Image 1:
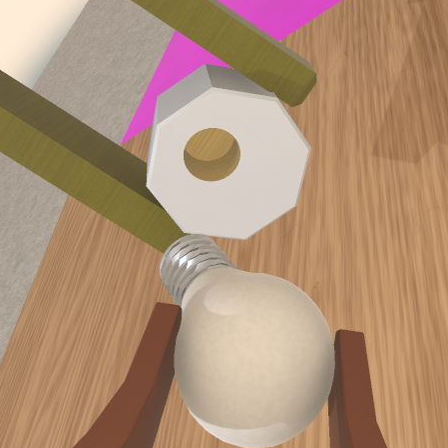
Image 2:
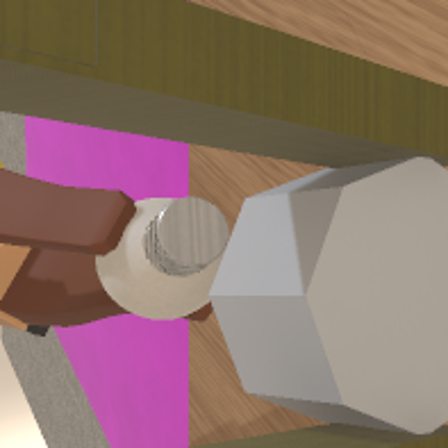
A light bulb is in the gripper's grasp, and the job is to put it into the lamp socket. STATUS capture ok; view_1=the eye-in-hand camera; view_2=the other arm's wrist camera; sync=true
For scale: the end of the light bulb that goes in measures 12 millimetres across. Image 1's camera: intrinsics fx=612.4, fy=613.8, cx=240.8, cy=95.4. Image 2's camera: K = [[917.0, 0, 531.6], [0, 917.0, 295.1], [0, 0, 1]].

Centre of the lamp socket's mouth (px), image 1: (212, 155)
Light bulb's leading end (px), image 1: (189, 261)
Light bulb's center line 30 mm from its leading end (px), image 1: (267, 374)
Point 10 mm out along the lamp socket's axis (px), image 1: (216, 173)
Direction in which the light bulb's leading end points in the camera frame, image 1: [-0.43, -0.29, 0.85]
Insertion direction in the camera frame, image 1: [-0.13, -0.28, 0.95]
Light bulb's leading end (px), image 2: (194, 230)
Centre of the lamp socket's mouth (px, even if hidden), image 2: (293, 299)
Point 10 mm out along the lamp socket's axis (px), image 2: (254, 299)
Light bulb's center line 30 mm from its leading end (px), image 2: (158, 262)
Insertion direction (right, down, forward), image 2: [0.76, 0.00, -0.65]
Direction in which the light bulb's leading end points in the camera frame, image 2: [0.53, -0.15, -0.83]
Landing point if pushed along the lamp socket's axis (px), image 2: (292, 221)
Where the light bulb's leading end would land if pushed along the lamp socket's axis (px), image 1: (183, 195)
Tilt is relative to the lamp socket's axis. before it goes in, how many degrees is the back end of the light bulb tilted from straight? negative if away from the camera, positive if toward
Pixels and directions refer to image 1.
-4°
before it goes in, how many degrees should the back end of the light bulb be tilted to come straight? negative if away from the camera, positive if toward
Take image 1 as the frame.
+4°
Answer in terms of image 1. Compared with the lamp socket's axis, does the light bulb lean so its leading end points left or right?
Left
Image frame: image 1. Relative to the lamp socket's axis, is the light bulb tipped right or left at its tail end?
Right
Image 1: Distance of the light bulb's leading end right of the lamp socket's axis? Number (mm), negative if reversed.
-7.4
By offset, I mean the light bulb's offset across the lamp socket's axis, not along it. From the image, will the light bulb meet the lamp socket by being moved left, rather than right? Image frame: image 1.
No
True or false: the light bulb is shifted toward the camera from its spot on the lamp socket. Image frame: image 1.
False
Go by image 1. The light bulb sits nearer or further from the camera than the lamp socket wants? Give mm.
Further, 8.5 mm.
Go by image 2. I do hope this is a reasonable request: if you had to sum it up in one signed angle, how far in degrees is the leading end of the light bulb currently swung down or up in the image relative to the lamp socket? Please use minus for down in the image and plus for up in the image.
+9°
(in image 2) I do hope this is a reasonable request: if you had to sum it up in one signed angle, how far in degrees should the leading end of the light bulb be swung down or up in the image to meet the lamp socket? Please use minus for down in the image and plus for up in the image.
-9°
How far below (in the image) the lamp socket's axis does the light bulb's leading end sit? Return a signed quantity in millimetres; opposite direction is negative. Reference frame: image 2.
-11.3
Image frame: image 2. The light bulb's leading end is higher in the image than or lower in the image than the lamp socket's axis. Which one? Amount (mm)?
Higher, 11.3 mm
